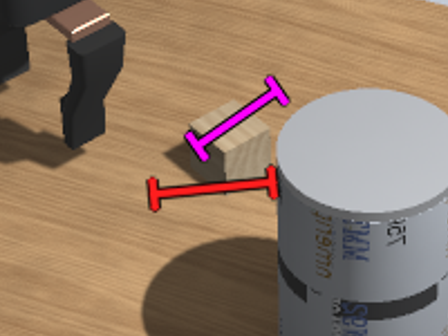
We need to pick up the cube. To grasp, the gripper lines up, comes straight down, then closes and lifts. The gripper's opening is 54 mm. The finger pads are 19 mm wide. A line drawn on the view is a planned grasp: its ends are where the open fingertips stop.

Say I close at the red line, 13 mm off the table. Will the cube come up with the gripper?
No.
